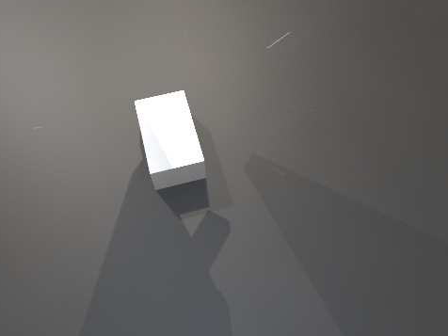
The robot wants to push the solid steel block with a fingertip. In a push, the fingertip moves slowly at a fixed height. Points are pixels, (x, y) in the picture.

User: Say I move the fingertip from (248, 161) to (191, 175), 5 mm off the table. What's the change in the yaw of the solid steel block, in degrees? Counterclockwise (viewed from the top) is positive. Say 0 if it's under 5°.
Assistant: -21
